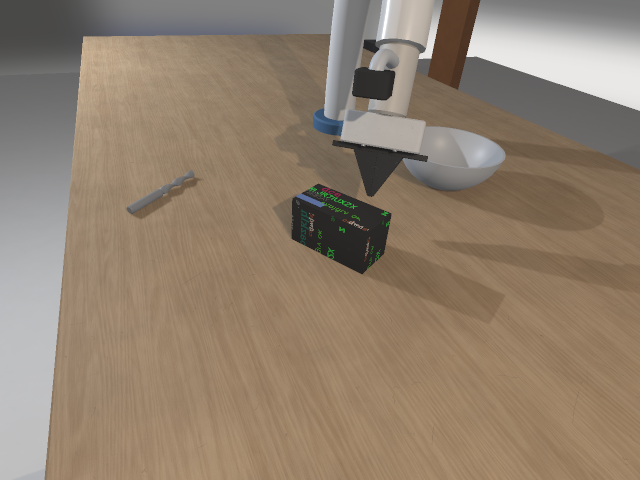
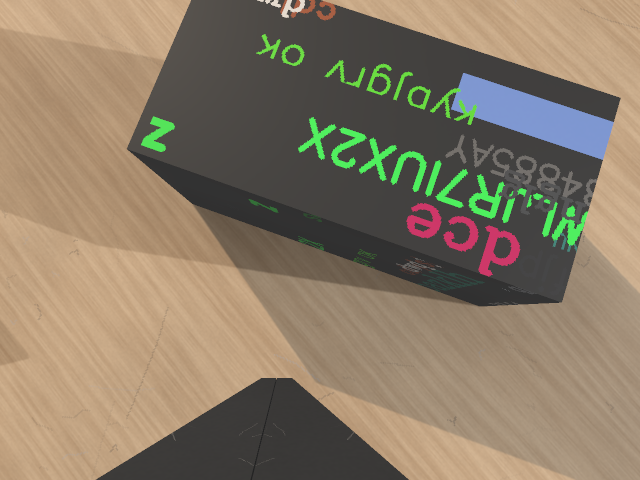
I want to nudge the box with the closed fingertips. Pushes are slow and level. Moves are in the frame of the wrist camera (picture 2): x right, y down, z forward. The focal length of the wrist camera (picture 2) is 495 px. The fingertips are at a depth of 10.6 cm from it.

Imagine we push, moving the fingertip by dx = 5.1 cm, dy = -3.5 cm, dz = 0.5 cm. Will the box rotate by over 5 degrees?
Yes
